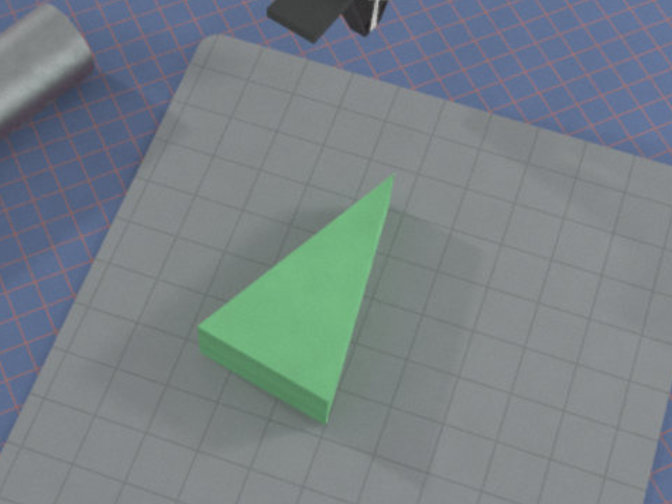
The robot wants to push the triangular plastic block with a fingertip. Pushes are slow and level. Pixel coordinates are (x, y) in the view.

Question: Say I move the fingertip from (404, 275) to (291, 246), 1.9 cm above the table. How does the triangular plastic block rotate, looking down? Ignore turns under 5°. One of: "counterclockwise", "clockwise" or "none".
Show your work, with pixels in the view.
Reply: In the view, it goes mostly left.
The center of mass is at (307, 310). Projected to the push's height, it's at (307, 303).
The push's line passes above the center of mass.
Pushing left, above the center of mass, turns it counterclockwise.
Answer: counterclockwise
